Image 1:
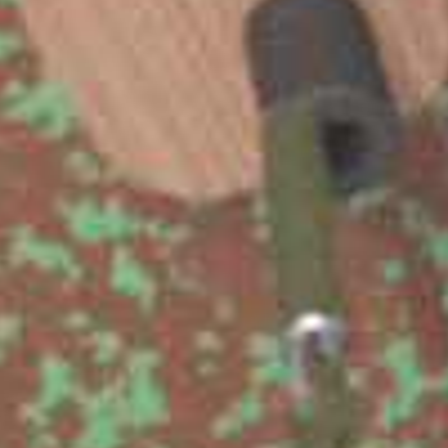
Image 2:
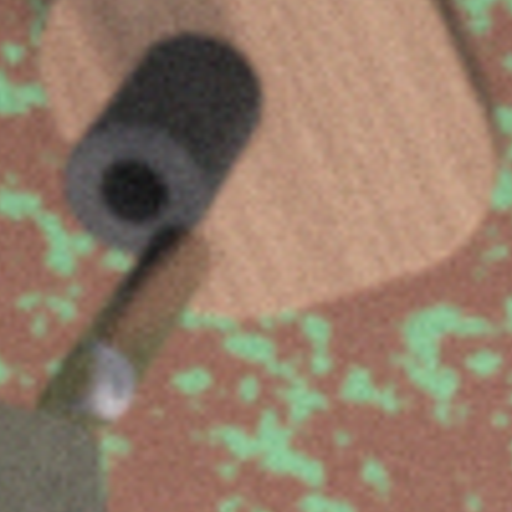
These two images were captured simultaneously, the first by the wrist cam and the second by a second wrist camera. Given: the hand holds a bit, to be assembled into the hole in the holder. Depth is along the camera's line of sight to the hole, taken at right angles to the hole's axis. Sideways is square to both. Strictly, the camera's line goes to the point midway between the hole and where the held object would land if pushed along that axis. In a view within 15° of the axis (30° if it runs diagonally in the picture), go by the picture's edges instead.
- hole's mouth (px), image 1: (336, 148)
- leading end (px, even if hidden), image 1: (290, 121)
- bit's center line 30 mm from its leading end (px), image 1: (320, 386)
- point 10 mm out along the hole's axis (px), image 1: (353, 215)
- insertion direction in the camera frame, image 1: [-0.26, -0.55, 0.79]
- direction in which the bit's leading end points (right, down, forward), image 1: [-0.20, -0.65, 0.73]
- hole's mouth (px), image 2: (133, 191)
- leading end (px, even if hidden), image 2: (180, 255)
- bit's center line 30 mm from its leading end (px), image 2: (78, 406)
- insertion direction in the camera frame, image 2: [0.20, -0.36, 0.91]
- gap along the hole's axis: 1.8 mm
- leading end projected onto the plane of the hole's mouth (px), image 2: (186, 245)
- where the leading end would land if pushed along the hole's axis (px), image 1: (287, 109)

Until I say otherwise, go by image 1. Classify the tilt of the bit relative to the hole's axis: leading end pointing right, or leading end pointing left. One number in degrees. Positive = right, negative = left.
+4

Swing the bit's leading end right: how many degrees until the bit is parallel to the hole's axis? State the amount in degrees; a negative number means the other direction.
-4

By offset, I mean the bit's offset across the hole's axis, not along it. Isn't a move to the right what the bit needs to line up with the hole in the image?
Yes

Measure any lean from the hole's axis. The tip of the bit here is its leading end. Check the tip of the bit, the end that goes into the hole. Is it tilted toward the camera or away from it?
Toward the camera

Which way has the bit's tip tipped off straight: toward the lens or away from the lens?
Toward the lens, by 6°.

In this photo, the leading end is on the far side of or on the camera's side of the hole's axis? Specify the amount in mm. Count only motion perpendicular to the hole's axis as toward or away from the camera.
camera's side, 4.9 mm

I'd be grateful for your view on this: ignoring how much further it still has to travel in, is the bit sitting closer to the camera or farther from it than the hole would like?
closer
